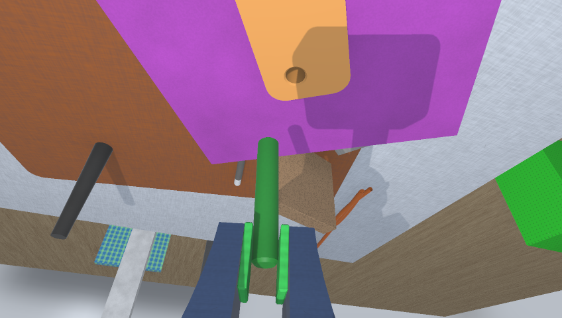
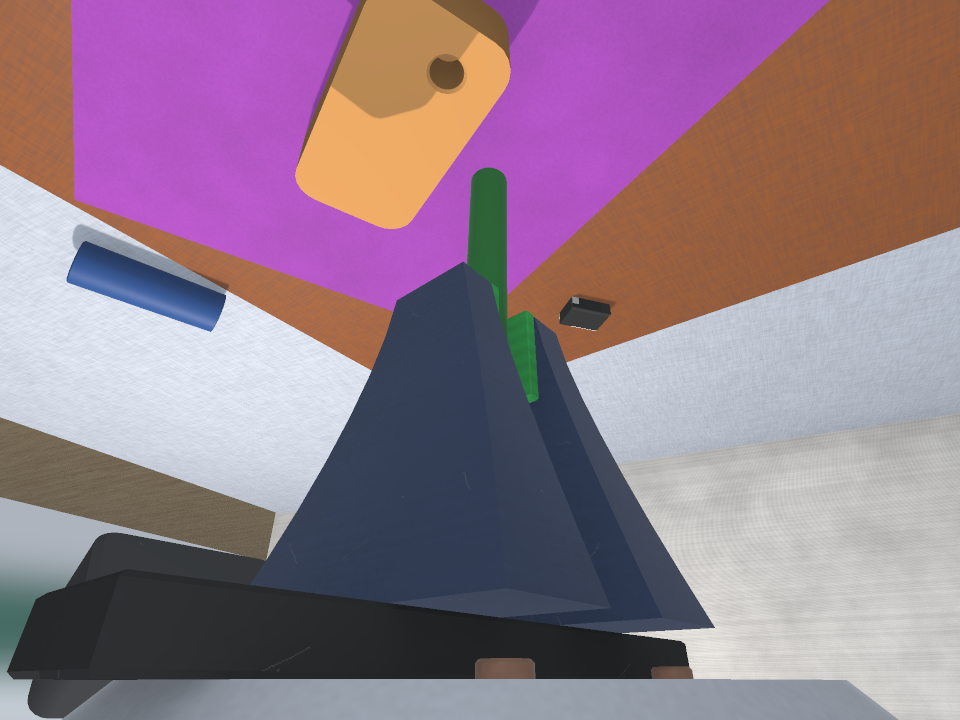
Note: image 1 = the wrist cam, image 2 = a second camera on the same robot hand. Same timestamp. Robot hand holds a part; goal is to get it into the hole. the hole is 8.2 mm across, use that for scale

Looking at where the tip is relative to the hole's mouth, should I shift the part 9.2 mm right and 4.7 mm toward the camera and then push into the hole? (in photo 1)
No. Tilt the part's tail end 2° left, pivoting on its tip. Then make that move, and guide it straight in.
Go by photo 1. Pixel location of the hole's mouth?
(295, 76)
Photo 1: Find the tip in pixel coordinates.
(268, 142)
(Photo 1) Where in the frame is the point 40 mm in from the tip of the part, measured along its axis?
(265, 251)
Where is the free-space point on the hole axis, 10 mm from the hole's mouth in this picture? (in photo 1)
(295, 92)
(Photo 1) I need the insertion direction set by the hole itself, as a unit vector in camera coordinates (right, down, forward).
[0.03, -0.79, 0.61]
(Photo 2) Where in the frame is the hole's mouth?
(446, 74)
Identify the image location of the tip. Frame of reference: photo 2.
(488, 180)
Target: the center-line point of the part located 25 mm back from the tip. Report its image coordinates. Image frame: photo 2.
(486, 268)
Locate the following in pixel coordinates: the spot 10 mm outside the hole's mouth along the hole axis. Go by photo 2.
(445, 100)
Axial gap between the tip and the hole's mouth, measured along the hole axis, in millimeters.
32.2 mm
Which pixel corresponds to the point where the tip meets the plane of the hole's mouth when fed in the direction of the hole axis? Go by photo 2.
(487, 89)
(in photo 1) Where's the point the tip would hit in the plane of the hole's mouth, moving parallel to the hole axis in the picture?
(273, 84)
